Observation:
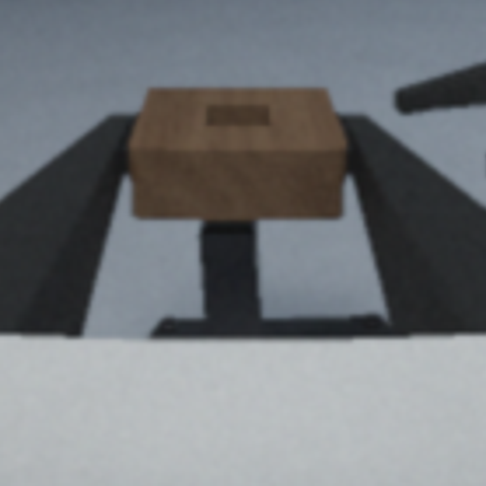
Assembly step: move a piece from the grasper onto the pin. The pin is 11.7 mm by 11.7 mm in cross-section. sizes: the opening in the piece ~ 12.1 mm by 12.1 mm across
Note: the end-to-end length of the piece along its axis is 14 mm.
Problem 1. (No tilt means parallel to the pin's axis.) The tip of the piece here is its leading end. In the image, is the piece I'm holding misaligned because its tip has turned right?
No
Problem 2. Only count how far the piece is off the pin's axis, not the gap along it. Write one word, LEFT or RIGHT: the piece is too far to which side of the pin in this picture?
RIGHT
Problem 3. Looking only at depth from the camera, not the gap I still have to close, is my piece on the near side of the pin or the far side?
It's on the near side.
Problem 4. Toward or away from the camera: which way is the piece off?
Toward the camera
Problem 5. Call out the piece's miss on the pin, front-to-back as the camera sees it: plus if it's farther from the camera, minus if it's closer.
-3.9 mm
